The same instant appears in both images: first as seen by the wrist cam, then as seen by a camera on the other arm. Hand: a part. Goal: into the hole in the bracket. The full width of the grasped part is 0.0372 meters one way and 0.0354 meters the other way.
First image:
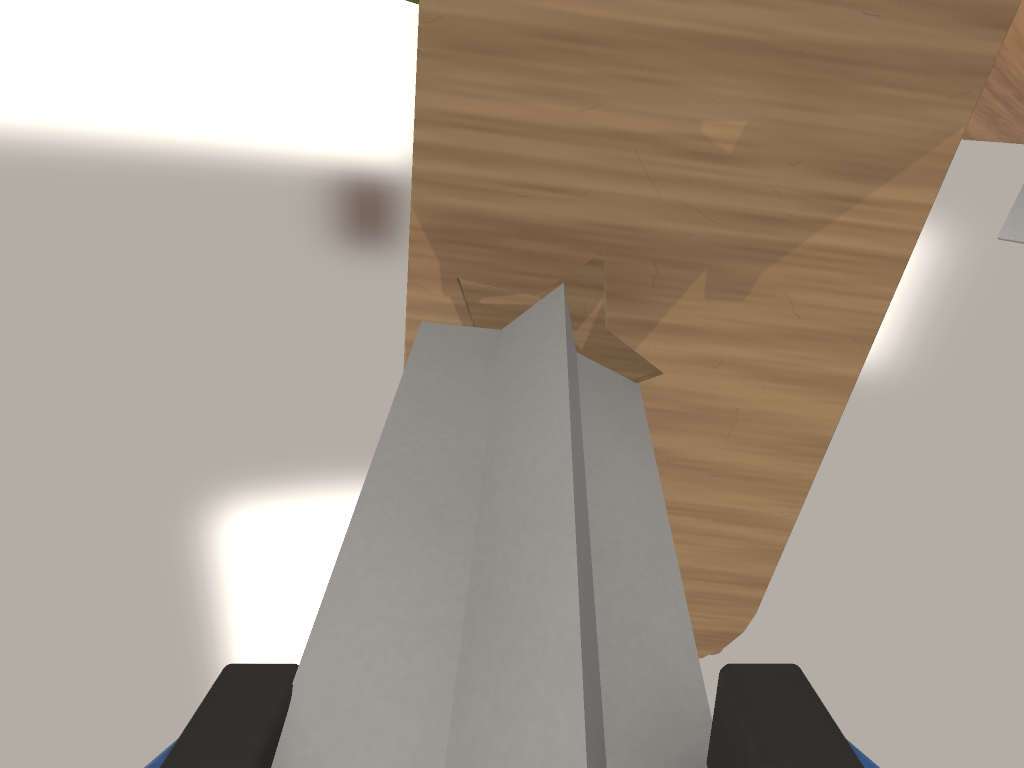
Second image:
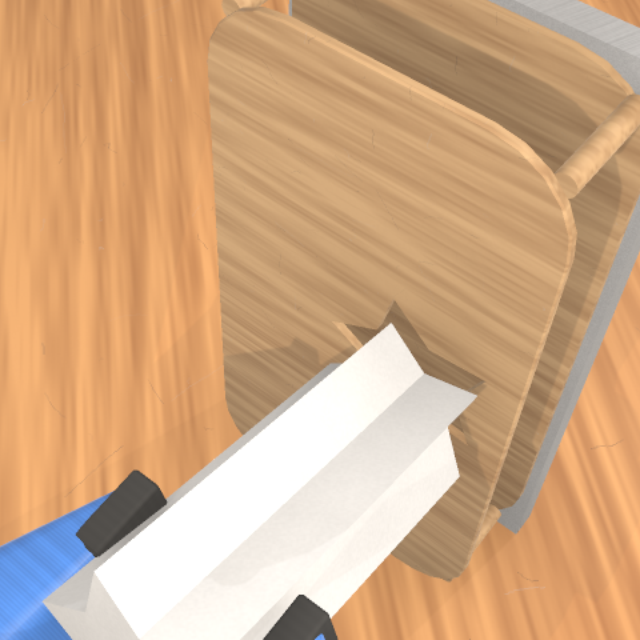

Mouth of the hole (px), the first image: x=546, y=359
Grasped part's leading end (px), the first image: x=522, y=381
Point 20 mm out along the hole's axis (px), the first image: x=552, y=409
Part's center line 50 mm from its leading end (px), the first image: x=501, y=704
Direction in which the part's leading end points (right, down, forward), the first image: [0.05, -0.62, 0.79]
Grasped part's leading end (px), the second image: x=404, y=402
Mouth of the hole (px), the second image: x=409, y=371
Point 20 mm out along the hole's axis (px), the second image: x=354, y=431
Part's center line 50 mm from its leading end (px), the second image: x=257, y=541
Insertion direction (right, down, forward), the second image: [0.63, -0.59, 0.50]
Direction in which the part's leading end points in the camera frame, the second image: [0.61, -0.43, 0.67]
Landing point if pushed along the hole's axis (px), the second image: x=426, y=378
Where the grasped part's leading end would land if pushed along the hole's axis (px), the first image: x=522, y=363

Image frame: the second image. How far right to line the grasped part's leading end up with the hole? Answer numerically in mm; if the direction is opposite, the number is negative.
-3.7

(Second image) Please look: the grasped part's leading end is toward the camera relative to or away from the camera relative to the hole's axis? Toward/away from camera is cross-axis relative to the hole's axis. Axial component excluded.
Toward

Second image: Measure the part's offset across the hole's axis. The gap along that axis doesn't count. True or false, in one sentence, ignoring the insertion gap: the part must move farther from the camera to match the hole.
True, it must move farther from the camera.

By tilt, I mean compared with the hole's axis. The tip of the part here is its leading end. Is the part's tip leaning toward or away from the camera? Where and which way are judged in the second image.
It's leaning away from the camera.

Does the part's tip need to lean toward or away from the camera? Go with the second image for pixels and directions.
It needs to lean toward the camera.

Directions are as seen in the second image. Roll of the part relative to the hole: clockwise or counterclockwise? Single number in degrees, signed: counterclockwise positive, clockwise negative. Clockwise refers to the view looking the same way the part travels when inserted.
7

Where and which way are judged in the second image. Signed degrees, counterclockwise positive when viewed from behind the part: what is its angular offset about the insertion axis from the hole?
+7
